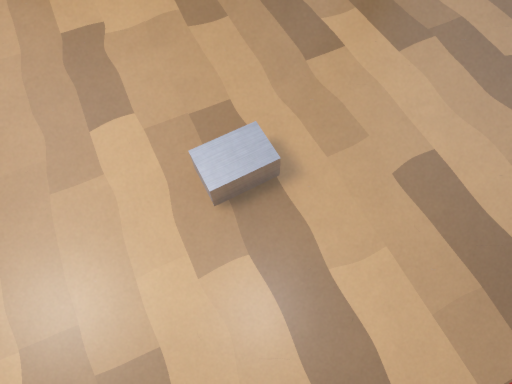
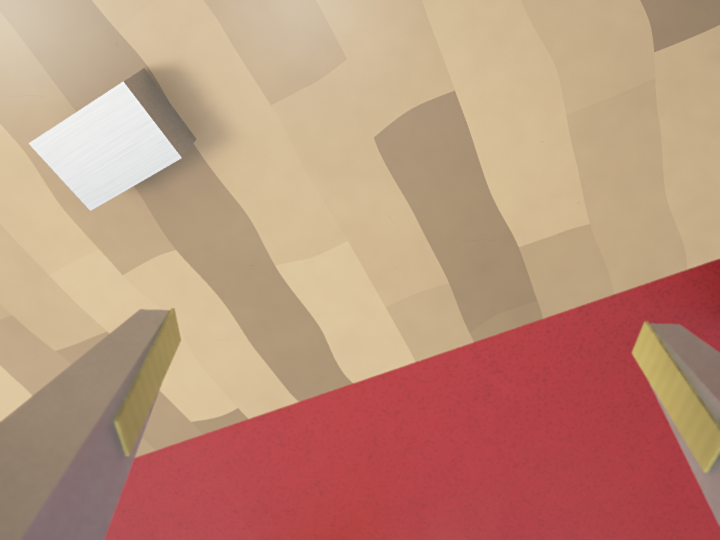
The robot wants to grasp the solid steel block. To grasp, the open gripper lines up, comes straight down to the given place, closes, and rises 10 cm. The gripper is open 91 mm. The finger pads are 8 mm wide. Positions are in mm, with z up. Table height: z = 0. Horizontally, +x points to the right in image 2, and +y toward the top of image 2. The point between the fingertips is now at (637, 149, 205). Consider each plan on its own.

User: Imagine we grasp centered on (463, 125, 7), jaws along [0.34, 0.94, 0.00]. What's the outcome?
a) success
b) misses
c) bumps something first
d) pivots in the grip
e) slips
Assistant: e

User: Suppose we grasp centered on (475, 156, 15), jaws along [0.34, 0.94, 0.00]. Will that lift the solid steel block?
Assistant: No.

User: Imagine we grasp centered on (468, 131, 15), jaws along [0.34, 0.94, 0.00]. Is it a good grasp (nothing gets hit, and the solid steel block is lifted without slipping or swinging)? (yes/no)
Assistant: no

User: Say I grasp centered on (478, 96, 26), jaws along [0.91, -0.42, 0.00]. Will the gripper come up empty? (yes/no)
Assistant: yes

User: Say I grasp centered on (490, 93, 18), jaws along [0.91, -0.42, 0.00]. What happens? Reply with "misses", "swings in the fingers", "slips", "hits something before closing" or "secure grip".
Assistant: slips

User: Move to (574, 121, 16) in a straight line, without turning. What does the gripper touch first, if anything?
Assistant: The solid steel block

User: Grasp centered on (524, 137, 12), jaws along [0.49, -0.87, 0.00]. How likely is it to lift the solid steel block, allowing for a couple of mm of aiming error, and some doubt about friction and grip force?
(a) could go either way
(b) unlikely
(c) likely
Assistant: a

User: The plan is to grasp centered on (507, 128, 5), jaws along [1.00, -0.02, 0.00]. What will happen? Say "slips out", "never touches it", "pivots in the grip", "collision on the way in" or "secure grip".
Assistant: collision on the way in
